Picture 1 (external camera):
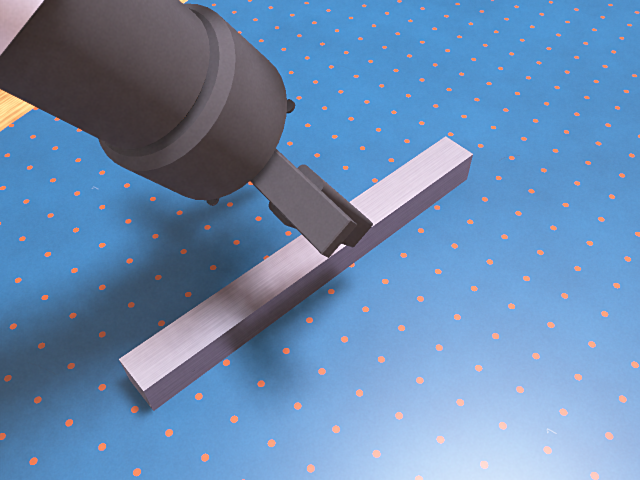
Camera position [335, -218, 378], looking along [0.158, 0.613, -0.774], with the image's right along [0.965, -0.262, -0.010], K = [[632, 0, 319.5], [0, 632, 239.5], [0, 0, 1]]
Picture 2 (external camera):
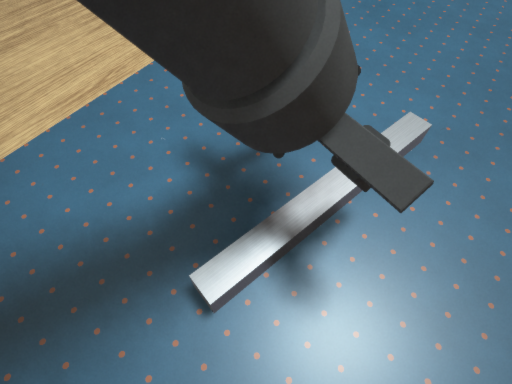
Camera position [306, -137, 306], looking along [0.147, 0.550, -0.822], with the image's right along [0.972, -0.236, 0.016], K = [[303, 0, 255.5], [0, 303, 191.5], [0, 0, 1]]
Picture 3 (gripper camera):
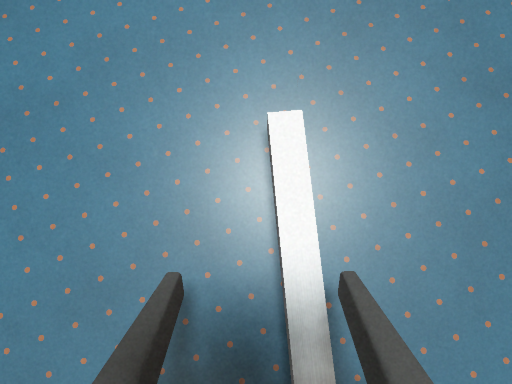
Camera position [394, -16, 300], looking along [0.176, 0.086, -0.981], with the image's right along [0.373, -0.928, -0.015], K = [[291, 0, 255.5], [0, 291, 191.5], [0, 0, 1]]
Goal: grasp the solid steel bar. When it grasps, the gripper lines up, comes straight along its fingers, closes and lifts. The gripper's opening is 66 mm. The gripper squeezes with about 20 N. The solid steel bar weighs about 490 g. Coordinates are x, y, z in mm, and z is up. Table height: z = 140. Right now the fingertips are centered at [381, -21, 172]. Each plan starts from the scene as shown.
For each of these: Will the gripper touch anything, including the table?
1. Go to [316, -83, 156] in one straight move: No
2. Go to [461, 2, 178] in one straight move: No
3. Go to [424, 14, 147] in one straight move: Yes
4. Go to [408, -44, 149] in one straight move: No
